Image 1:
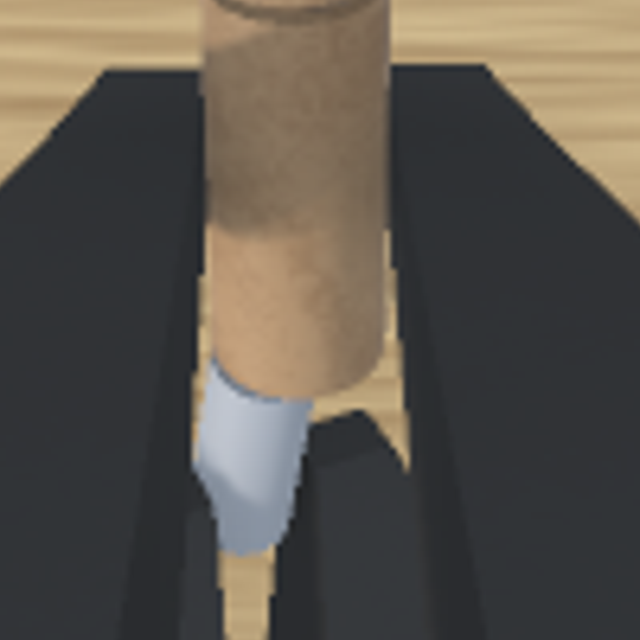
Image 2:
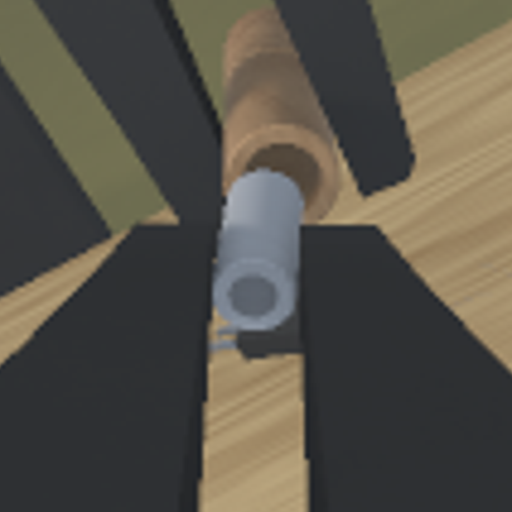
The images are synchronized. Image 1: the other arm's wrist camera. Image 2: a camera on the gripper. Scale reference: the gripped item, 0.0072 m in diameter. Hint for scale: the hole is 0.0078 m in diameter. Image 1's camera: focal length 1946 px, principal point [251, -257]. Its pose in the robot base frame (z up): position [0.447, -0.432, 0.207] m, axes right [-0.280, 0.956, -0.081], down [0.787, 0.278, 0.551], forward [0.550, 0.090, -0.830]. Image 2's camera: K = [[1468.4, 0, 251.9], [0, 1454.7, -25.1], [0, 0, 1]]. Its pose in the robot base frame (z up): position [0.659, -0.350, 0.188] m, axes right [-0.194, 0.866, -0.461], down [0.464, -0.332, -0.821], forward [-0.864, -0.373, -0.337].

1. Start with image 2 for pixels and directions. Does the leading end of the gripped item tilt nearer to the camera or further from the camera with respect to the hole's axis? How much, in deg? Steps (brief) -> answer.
If it were straight, the gripped item would be seen about 21° from end-on
It's seen about 30° from end-on
Its tail end leans 30 - 21 = 9° further from the camera, so its leading end points nearer to the camera
Answer: nearer, 9°
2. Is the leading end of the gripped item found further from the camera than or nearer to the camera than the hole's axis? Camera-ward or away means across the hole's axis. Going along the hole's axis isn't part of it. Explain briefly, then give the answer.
Image 2: leading end at [265, 203], hole at [282, 181]
Image 1: leading end at [265, 357], hole at [298, 341]
Let g be the gap along the axis, d the offset away from image 2's camera, and s the offset to the right in image 2
s ≈ -1.8 mm
In image 2 it looks 2.0 mm out along the axis: 0.35 g + 0.94 d + 0.02 s = 2.0
In image 1 it looks 1.0 mm out along the axis: 0.75 g - 0.63 d - 0.22 s = 1.0
Solving: g = 2.0 mm, d = 1.4 mm
Answer: further
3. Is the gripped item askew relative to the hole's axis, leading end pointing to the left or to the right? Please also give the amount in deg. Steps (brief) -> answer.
Leading end at [265, 203]
10 mm back along its center line: [257, 260]
If it were straight, that would be at [267, 244]
The difference has a component of 11.2 px to the left
At about 11.37 px/mm, that's 11.2 / 11.37 = 1.0 mm
Its tail end leans asin(1.0 / 10) = 6° that way, so its leading end points to the right
Answer: right, 6°
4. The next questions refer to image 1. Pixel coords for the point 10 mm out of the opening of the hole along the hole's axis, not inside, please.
[299, 457]
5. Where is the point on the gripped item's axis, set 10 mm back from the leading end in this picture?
[247, 458]
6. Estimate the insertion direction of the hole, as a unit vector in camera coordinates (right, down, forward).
[-0.02, -0.91, -0.42]
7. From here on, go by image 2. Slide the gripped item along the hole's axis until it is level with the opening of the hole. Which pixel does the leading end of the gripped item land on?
[264, 196]
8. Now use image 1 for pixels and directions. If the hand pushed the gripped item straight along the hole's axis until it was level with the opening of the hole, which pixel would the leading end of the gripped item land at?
[265, 333]
